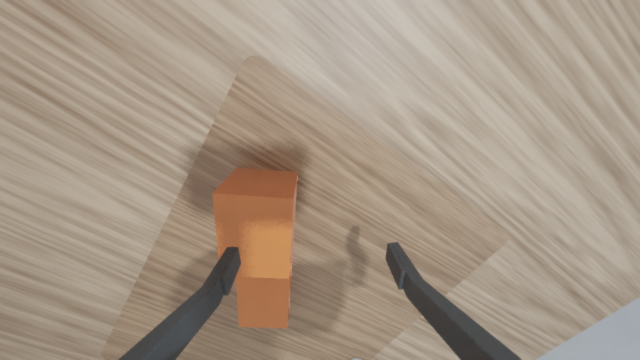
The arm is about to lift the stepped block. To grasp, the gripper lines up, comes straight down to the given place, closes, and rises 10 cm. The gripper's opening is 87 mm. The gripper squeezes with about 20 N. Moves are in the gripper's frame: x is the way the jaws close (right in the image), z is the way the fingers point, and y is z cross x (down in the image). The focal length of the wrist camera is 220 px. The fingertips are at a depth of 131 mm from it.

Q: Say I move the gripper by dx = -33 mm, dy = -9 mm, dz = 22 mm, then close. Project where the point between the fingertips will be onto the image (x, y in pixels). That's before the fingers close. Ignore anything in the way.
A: (263, 221)

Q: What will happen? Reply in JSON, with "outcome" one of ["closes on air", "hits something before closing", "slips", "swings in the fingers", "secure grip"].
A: {"outcome": "secure grip"}
